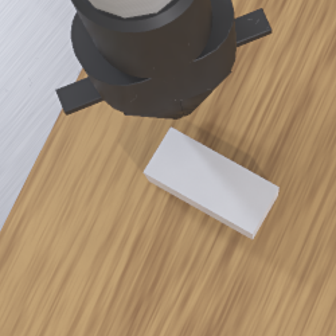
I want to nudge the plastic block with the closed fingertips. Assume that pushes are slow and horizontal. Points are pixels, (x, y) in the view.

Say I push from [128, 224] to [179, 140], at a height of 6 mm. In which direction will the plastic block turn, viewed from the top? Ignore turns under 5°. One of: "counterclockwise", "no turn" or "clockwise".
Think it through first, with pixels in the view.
In the view, it goes mostly up.
The center of mass is at [212, 184].
The push's line passes left of the center of mass.
Pushing up, left of the center of mass, turns it clockwise.
Answer: clockwise
